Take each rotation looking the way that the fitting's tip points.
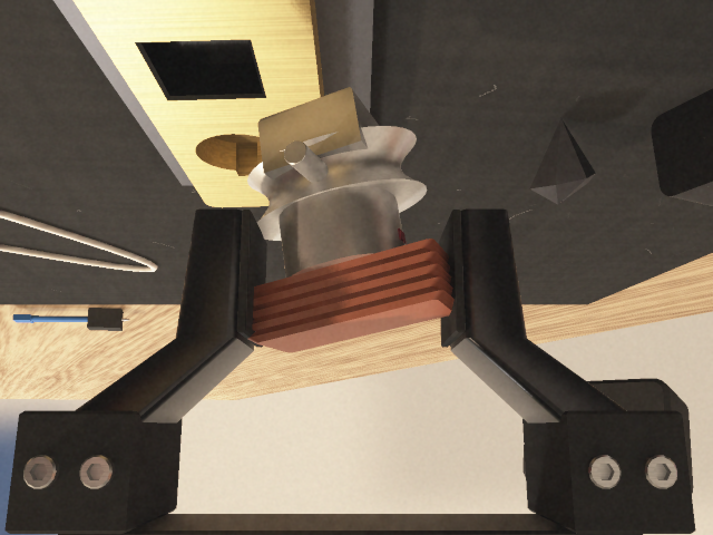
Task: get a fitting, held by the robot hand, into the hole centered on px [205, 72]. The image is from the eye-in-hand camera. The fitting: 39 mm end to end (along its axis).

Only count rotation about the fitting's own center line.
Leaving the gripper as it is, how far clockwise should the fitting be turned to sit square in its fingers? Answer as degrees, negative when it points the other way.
21

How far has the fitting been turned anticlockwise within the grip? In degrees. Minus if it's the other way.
21
